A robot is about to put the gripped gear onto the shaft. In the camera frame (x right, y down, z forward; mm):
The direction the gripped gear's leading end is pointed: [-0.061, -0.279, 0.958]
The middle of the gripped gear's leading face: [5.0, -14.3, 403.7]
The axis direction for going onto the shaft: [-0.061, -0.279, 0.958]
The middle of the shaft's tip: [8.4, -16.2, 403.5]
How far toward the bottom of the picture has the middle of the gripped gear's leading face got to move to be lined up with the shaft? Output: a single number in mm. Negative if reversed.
-1.8
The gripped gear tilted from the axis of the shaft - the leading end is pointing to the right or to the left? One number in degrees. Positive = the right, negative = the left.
0
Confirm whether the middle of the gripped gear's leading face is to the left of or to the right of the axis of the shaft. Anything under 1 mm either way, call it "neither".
Left
